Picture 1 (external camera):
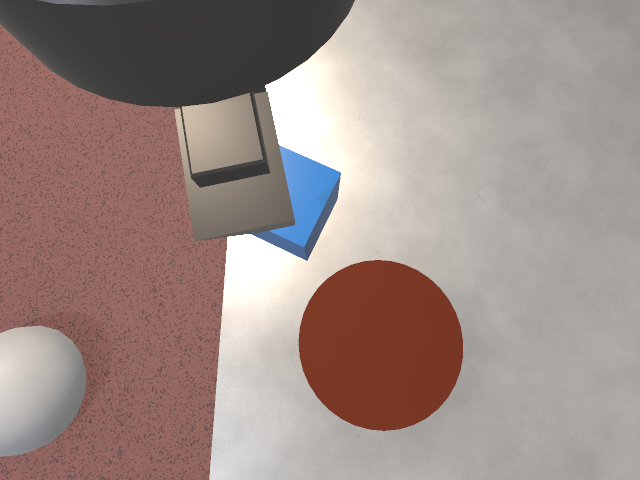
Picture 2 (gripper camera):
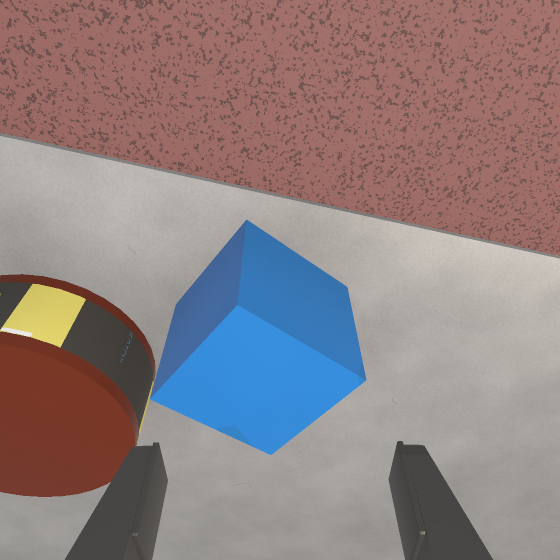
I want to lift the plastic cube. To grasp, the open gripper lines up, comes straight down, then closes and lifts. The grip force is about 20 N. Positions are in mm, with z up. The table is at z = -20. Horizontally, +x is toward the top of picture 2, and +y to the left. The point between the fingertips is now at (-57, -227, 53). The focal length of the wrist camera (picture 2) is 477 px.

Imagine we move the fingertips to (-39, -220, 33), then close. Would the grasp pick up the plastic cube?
No
